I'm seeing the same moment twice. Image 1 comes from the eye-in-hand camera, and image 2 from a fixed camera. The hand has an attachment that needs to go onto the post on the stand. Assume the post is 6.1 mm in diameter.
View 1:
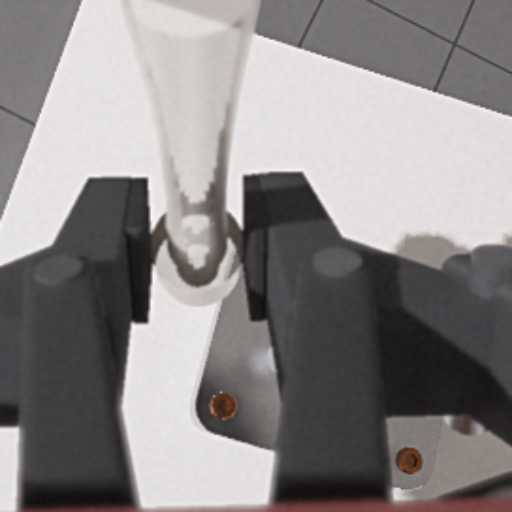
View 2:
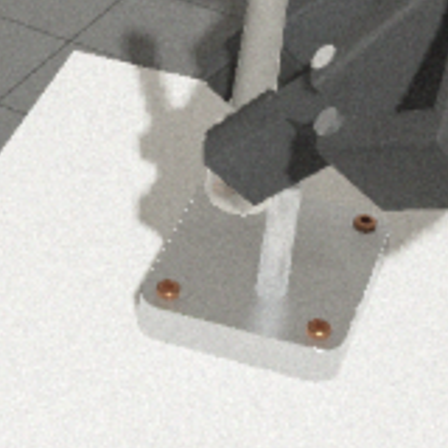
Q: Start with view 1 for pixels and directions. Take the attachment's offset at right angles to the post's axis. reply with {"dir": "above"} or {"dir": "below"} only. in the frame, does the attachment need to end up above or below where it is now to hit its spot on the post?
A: {"dir": "below"}

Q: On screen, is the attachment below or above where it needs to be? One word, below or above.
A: above

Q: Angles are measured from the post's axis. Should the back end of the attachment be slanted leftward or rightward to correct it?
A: It should be slanted rightward.

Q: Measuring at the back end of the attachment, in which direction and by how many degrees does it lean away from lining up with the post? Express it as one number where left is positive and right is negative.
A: +8°

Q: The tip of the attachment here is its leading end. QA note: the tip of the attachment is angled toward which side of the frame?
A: Right

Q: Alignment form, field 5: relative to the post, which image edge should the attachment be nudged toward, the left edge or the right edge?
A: Right edge
